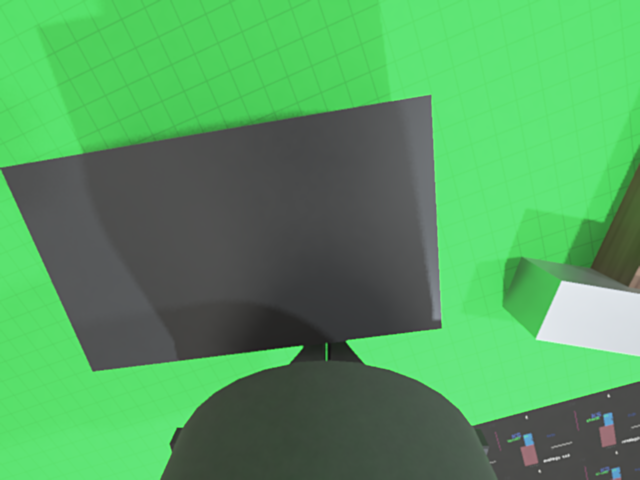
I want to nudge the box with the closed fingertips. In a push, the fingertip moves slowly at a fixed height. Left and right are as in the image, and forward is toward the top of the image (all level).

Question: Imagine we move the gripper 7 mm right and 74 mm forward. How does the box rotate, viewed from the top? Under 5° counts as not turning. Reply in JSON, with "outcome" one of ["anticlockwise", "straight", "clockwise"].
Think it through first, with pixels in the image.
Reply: The push goes from (326, 341) to (346, 165).
In the image, it goes mostly up.
The center of mass is at (254, 230).
The push's line passes right of the center of mass.
Pushing up, right of the center of mass, turns it counterclockwise.
Answer: {"outcome": "anticlockwise"}

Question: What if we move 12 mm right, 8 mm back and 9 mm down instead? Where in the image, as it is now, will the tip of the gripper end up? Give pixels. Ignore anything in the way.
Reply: (353, 344)
